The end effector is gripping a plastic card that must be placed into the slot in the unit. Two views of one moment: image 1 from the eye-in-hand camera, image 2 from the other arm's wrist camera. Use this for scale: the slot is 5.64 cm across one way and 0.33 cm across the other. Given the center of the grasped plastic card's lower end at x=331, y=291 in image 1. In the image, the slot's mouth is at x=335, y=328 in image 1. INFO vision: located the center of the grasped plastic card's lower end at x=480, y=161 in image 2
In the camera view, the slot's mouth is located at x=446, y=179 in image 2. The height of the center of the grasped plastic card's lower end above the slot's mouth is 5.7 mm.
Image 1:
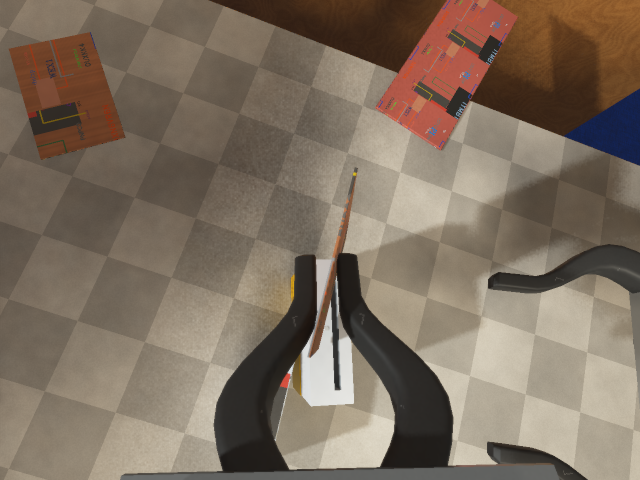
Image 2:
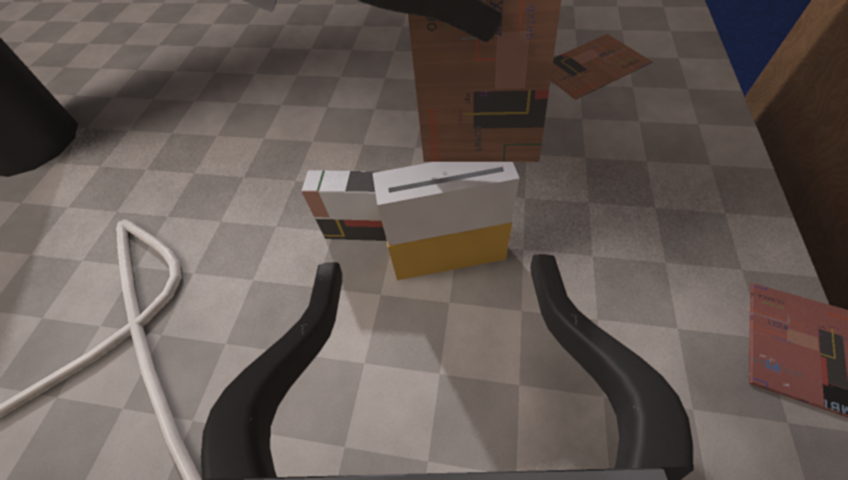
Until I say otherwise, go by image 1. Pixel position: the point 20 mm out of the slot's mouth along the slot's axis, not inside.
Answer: x=344, y=327

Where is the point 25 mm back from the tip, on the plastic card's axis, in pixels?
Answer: x=332, y=285

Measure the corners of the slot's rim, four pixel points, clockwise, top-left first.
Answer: x=329, y=270, x=336, y=270, x=341, y=390, x=334, y=390

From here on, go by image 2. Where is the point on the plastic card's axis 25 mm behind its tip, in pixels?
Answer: x=480, y=112

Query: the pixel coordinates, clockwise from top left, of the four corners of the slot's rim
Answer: x=388, y=187, x=502, y=166, x=504, y=171, x=388, y=193

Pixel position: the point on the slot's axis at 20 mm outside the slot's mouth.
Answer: x=445, y=148

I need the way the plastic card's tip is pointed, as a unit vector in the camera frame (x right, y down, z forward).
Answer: [0.09, 0.70, 0.71]

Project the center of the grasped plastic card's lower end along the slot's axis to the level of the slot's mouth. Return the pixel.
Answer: x=479, y=169

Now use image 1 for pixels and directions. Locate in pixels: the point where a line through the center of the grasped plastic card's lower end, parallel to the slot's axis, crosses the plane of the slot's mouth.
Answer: x=329, y=292

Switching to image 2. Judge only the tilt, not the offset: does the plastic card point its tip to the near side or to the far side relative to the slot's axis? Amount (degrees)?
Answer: 11 degrees to the near side

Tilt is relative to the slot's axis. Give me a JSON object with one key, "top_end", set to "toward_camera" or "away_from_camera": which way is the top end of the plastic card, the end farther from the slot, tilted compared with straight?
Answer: {"top_end": "away_from_camera"}

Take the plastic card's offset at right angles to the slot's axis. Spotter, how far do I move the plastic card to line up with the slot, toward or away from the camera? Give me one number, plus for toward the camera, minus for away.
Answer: +6.1 mm

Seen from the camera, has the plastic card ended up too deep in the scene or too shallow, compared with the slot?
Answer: Too deep

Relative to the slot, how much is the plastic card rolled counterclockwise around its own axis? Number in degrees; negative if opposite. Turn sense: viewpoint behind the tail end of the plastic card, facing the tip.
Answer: -16

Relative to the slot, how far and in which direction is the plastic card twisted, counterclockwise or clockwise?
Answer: It's twisted 16° clockwise.

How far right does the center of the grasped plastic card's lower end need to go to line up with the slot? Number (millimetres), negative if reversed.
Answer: -15.9

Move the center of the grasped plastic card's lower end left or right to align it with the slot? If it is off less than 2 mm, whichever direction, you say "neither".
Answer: left

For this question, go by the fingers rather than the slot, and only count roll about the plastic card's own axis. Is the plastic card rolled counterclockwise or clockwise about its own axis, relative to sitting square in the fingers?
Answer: clockwise

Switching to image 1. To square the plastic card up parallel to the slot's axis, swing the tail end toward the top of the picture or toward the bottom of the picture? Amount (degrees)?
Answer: 1 degree down
